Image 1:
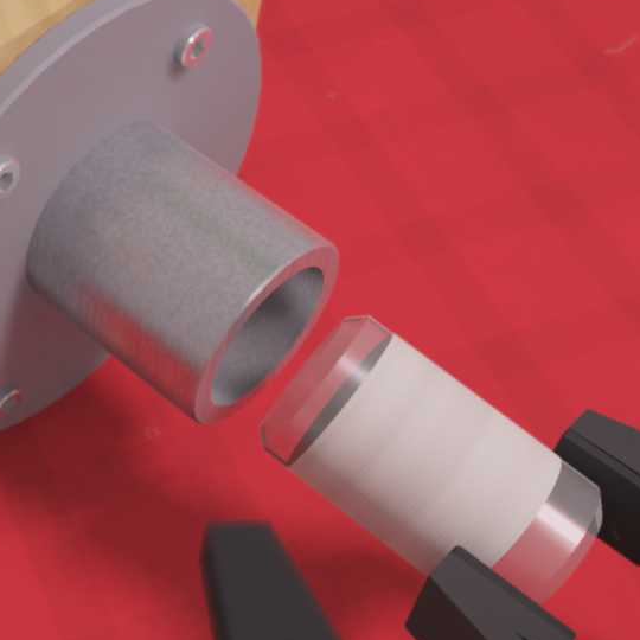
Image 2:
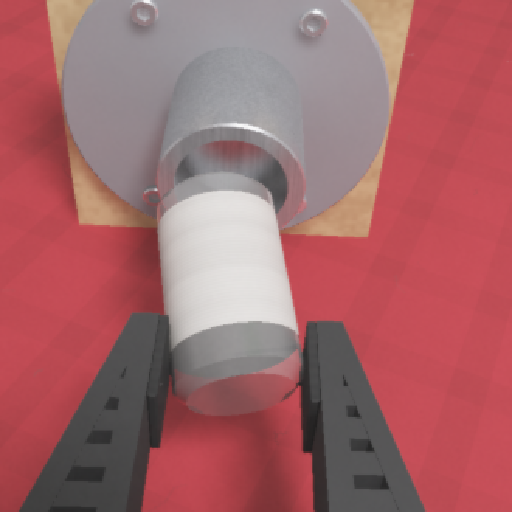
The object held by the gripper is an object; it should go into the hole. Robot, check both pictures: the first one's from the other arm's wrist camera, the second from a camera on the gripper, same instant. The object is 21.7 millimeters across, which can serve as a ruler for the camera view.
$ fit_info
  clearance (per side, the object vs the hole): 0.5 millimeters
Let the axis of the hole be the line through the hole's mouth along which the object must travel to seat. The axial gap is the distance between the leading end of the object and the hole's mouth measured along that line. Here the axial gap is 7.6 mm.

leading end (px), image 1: (301, 372)
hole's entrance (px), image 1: (268, 337)
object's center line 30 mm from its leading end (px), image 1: (494, 518)
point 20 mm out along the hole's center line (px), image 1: (389, 428)
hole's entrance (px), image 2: (231, 187)
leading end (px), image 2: (213, 200)
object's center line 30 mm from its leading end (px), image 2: (234, 346)
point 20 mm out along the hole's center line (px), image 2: (226, 256)
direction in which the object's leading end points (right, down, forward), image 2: [-0.17, -0.83, 0.53]
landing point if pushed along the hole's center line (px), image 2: (216, 176)
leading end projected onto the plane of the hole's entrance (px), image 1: (256, 338)

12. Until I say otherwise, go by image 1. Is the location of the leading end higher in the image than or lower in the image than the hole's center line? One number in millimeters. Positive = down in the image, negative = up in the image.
1.0

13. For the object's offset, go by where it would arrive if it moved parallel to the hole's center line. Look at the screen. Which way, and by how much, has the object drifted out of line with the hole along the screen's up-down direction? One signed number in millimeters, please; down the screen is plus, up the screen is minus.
+1.0 mm

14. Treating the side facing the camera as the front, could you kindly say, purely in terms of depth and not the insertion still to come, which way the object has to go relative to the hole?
Toward the back

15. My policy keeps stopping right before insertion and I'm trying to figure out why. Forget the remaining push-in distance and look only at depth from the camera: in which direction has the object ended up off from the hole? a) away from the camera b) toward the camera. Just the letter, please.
b

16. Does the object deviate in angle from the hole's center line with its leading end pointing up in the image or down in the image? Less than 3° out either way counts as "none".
none

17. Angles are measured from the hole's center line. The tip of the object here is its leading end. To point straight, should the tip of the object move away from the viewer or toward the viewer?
away

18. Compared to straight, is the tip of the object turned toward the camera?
Yes

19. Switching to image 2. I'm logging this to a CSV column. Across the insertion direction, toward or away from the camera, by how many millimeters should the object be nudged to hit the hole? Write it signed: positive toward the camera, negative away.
-2.4

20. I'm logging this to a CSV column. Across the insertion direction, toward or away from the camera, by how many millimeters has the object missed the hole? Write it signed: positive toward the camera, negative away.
2.4
